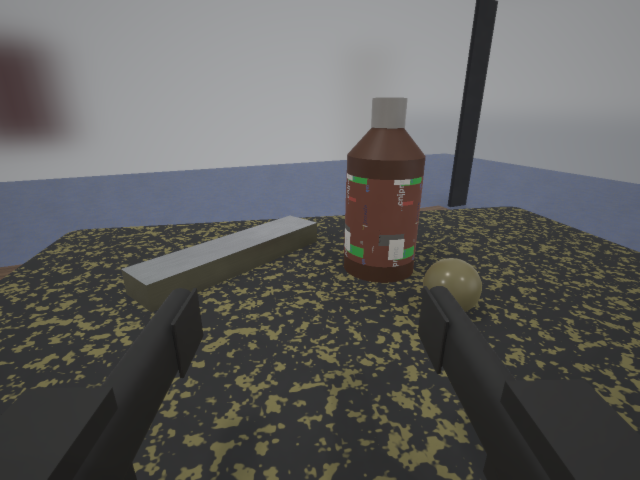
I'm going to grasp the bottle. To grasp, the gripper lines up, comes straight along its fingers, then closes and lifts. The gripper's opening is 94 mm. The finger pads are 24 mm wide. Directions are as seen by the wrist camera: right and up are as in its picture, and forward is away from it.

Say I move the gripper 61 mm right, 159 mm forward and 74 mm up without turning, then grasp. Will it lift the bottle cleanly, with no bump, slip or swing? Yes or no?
Yes

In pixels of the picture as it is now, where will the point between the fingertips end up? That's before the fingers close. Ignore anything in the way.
(384, 191)

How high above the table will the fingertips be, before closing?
73 mm
